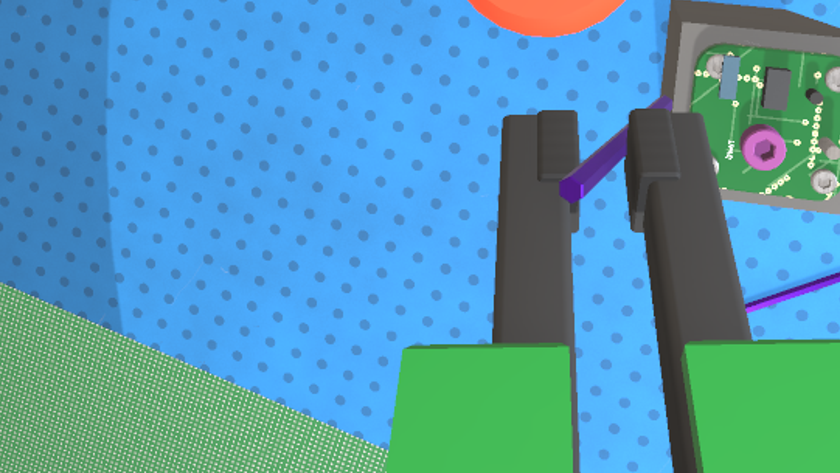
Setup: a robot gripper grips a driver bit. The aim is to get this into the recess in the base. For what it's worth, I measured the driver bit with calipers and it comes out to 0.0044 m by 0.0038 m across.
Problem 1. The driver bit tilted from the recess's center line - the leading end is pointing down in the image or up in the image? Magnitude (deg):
up, 1 degree

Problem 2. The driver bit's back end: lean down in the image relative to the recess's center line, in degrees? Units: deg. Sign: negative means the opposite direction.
1

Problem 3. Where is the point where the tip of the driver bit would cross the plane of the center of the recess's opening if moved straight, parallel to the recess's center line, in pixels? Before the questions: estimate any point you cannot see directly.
(664, 103)

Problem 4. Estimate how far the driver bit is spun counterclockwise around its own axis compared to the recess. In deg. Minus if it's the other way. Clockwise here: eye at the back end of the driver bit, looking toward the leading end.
6

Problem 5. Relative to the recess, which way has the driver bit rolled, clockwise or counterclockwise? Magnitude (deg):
counterclockwise, 6 degrees

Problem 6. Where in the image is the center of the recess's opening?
(764, 150)

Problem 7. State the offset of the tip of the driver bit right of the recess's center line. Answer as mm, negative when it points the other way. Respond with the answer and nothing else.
-23.6

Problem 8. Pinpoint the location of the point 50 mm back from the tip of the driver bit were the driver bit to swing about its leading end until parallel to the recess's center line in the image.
(668, 158)

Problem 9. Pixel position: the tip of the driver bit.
(664, 103)

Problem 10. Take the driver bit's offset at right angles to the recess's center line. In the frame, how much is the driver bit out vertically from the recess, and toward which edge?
10.7 mm, toward the top edge

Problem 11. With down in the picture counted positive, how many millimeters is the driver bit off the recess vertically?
-10.7 mm

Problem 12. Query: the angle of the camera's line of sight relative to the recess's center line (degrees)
17 degrees

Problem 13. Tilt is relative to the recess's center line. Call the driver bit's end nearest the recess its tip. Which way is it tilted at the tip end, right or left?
right

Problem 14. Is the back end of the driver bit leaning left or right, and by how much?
Left, 12°

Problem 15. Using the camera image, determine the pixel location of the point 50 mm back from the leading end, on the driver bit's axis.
(606, 157)
